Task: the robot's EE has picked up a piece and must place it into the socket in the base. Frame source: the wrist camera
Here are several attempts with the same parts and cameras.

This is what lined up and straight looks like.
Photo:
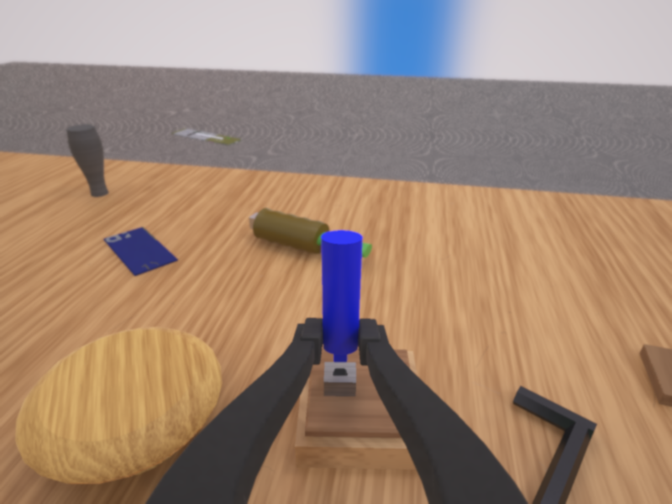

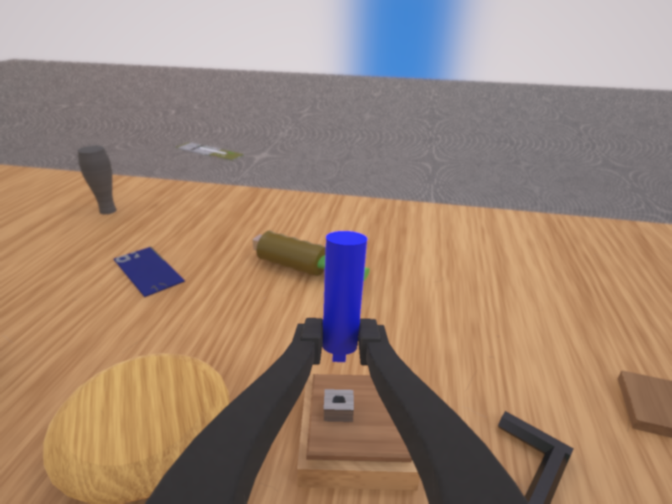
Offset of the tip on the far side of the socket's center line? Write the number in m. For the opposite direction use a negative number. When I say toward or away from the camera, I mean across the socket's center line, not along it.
-0.004

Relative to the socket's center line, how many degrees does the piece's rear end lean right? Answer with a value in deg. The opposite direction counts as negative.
2

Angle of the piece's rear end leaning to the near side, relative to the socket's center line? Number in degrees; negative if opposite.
0

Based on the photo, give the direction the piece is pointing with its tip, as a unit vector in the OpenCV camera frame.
[-0.04, 0.85, 0.52]

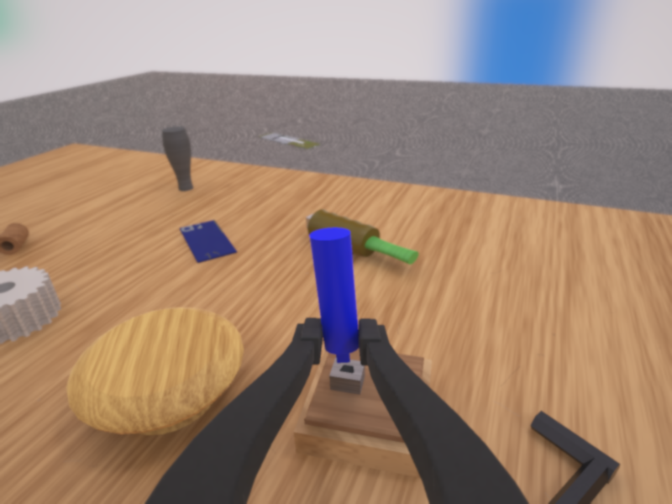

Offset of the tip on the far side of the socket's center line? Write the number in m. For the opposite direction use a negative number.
-0.005

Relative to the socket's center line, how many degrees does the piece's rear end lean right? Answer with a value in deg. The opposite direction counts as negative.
-3

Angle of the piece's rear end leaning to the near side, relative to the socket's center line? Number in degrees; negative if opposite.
-2

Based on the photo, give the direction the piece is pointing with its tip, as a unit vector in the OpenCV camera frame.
[0.09, 0.88, 0.47]

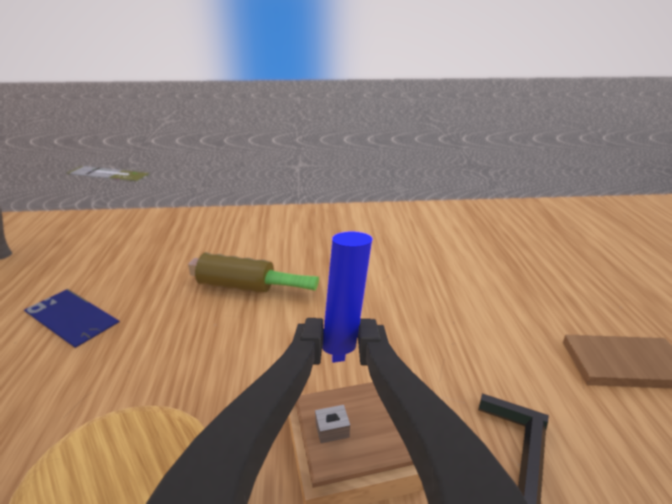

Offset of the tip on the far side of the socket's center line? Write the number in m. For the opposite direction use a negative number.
0.003

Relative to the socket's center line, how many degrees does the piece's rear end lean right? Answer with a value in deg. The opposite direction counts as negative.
5

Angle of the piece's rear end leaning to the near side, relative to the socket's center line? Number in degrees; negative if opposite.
1

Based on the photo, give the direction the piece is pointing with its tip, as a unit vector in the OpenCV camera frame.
[-0.09, 0.85, 0.53]

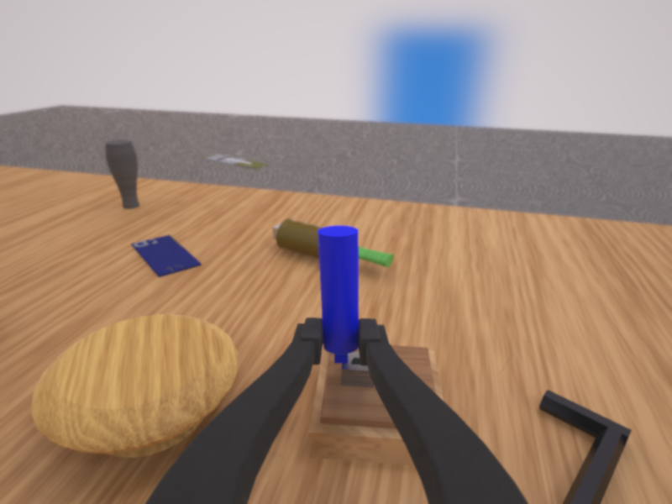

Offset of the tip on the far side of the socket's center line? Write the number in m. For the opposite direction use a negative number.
0.000

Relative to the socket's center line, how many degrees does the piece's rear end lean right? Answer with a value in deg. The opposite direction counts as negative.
-2

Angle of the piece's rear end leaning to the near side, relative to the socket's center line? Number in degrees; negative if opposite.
1

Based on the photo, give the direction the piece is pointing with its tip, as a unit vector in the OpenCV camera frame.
[0.02, 0.90, 0.44]

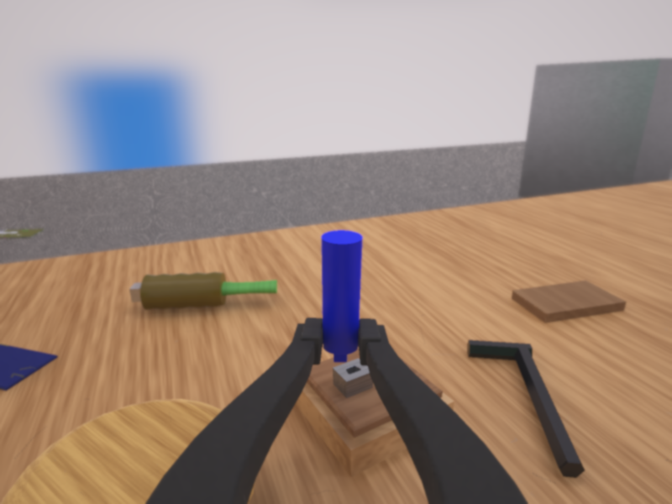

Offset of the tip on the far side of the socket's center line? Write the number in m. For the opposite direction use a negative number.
-0.004

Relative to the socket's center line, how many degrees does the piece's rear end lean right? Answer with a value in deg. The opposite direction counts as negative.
1

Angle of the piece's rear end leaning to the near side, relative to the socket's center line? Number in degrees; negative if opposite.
10

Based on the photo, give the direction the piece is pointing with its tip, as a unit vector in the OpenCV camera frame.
[0.00, 0.86, 0.52]

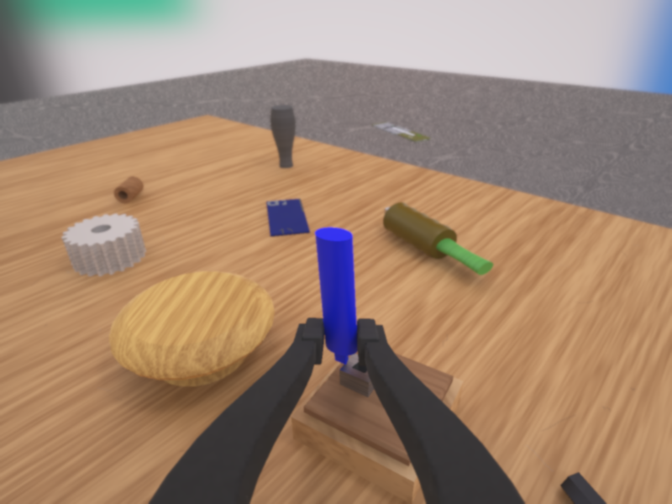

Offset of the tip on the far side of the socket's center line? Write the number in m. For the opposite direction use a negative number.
0.002

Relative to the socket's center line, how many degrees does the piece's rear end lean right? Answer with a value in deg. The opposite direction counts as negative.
-3

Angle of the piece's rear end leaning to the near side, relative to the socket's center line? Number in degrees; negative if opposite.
-2

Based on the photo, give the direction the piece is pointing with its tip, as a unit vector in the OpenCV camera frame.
[0.06, 0.88, 0.48]

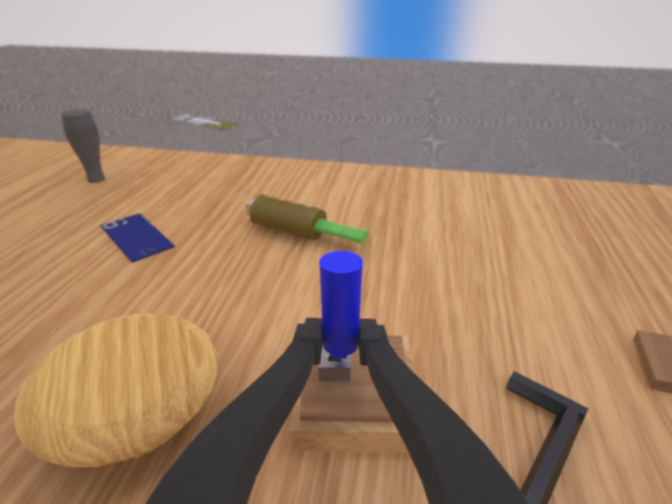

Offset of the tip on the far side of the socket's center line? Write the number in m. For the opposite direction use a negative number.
-0.001

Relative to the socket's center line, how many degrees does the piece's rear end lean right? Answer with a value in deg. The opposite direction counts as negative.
0

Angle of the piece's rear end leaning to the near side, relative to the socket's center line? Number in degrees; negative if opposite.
13

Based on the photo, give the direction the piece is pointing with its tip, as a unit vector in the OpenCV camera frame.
[0.00, 0.69, 0.72]
